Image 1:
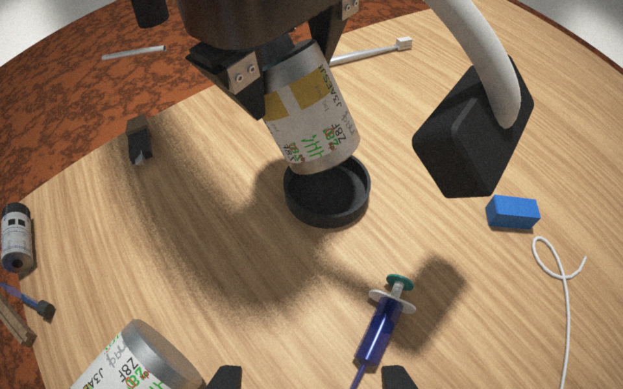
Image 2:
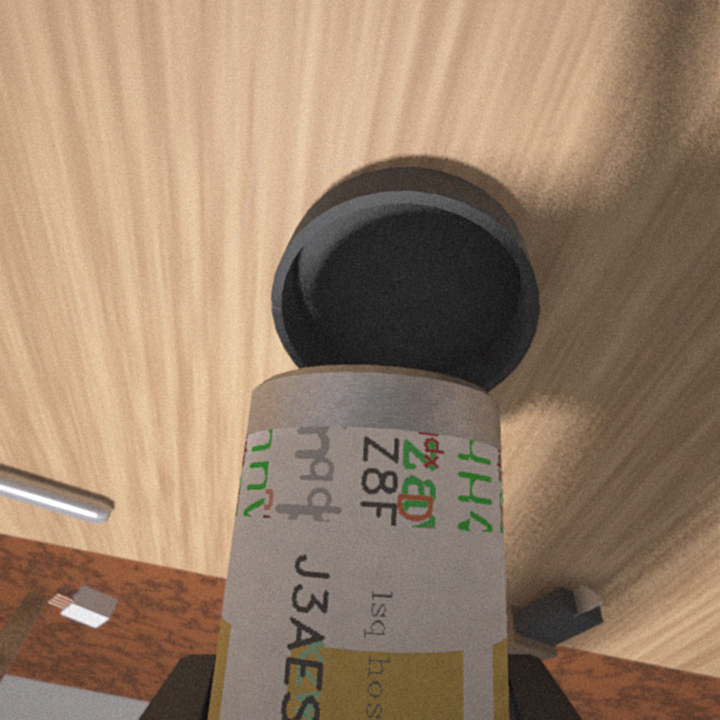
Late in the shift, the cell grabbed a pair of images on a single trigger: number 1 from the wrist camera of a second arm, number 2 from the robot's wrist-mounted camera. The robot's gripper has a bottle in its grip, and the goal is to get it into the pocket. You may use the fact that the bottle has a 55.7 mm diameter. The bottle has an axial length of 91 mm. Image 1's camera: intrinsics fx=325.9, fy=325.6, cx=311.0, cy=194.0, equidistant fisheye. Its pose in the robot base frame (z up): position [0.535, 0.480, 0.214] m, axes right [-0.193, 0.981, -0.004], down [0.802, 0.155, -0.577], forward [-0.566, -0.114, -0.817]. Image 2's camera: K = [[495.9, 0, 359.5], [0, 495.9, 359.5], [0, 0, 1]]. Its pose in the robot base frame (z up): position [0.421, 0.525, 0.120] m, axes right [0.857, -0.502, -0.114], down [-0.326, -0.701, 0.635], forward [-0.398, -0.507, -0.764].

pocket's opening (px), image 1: [327, 180]
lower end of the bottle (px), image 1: [325, 152]
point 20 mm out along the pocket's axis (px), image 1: [328, 163]
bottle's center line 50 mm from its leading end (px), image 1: [295, 93]
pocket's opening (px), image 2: [401, 321]
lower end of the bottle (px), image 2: [374, 399]
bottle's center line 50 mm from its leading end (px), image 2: [361, 643]
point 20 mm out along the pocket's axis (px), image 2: [396, 372]
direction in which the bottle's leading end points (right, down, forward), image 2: [0.06, -0.95, 0.31]
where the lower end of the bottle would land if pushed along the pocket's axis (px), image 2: [382, 339]
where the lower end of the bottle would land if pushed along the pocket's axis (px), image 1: [324, 172]
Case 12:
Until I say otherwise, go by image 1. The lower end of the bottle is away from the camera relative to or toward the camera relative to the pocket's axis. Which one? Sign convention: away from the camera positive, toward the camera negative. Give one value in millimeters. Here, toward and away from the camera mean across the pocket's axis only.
7.4
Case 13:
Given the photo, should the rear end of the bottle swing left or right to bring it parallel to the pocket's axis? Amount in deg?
right, 26°
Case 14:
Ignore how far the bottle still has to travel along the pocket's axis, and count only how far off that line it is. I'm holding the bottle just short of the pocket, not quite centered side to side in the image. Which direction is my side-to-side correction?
Rightward.
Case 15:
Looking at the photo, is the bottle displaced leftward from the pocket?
Yes
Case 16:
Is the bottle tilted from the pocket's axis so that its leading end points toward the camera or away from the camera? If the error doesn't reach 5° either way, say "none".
toward
